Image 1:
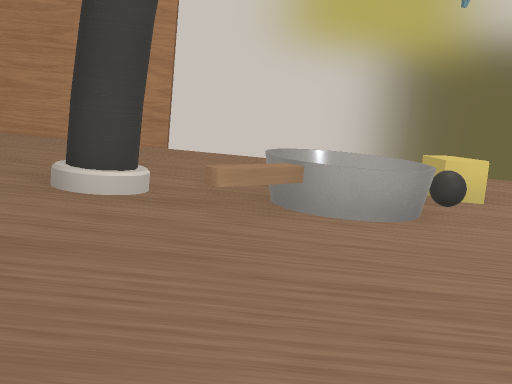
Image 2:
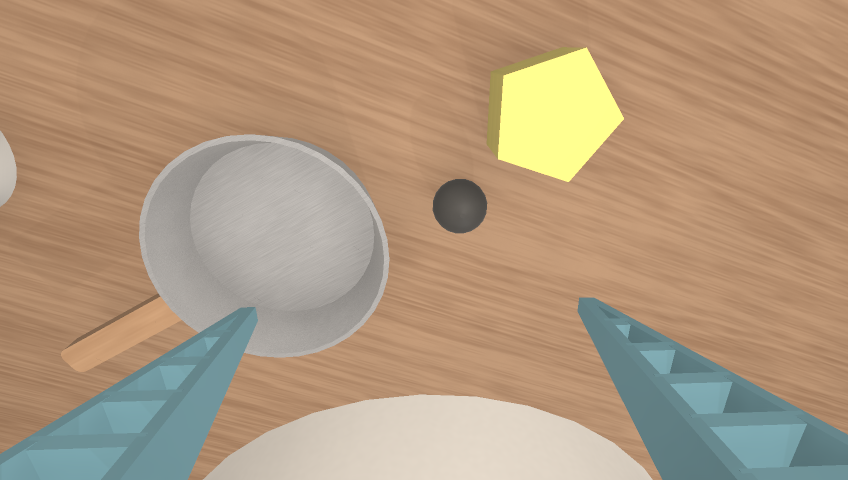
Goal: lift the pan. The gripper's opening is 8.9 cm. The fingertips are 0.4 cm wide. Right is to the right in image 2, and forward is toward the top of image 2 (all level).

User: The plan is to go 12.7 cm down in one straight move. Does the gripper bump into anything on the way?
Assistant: No
